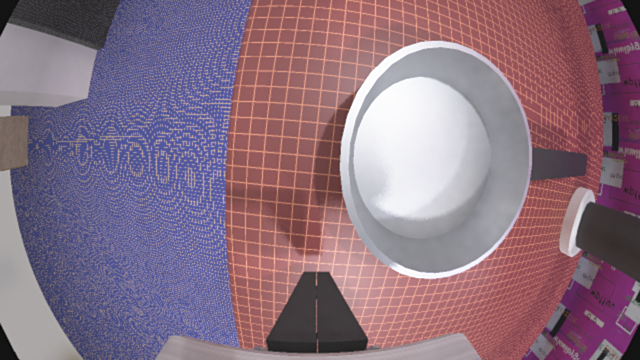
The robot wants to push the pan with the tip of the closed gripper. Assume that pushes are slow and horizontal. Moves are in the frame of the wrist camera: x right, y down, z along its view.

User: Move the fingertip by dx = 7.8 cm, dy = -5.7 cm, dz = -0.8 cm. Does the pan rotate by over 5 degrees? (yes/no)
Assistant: no

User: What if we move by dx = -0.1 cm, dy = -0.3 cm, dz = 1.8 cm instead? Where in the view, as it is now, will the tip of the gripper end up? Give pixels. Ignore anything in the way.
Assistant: (314, 265)

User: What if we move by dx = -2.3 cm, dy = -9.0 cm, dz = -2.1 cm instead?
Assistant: (264, 107)

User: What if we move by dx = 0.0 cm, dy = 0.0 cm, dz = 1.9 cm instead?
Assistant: (316, 268)

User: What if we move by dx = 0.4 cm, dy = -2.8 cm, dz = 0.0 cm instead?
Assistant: (324, 234)

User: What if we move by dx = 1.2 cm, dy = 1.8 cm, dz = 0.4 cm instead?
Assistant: (335, 304)
